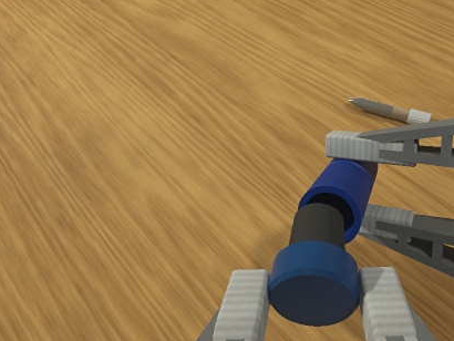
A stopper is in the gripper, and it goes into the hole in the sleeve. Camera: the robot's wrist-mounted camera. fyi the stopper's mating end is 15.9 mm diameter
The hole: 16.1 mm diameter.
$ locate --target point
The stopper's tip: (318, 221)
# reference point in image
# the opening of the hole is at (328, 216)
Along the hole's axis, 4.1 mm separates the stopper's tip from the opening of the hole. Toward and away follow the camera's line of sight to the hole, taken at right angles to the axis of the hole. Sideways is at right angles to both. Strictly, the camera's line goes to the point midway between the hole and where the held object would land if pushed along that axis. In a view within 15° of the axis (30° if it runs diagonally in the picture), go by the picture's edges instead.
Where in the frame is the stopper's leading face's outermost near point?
(329, 205)
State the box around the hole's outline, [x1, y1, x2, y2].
[304, 192, 354, 240]
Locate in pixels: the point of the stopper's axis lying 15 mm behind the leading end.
(315, 264)
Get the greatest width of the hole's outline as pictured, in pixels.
52
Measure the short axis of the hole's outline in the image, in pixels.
46
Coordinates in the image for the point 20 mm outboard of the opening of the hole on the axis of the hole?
(310, 251)
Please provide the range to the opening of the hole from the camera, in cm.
10.8 cm
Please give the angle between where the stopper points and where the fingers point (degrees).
17
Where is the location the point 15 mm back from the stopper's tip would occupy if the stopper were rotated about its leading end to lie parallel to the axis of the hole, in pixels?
(303, 248)
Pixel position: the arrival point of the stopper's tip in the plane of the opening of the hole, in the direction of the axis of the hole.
(322, 215)
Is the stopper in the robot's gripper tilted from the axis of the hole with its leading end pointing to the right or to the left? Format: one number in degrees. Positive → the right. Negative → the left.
-19
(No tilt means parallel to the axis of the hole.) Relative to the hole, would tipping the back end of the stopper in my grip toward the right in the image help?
No
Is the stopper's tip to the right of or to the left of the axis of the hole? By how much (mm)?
1.9 mm left
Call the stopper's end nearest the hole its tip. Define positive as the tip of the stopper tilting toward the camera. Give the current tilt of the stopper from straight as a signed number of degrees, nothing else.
12
